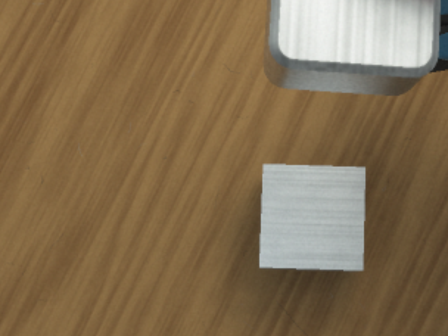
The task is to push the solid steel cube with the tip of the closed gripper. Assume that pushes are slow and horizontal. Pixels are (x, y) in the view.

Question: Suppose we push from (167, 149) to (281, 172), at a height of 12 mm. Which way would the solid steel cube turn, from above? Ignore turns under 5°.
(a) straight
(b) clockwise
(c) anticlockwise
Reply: b

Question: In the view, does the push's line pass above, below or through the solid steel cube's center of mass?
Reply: Above it

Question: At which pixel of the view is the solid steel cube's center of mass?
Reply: (312, 219)
